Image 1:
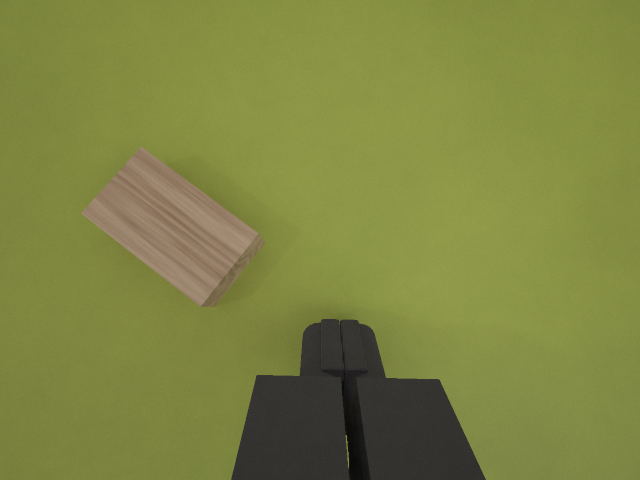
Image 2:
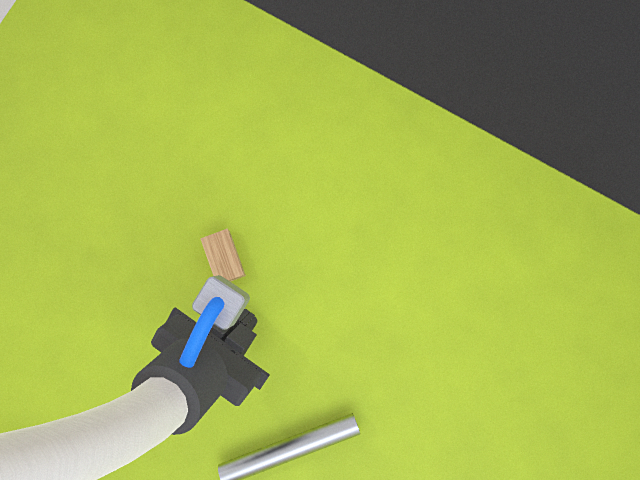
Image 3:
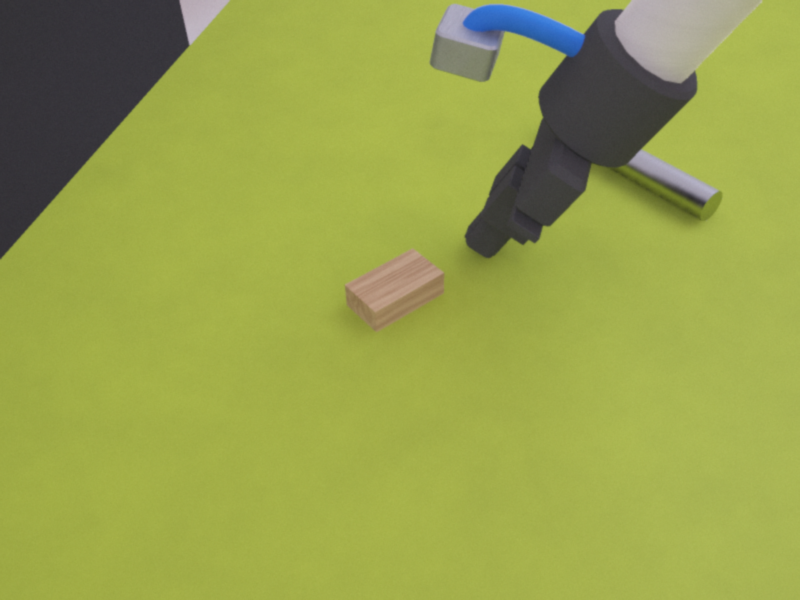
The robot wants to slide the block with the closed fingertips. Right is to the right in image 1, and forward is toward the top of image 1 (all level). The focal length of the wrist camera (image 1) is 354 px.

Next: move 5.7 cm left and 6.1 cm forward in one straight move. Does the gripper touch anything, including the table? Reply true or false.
true
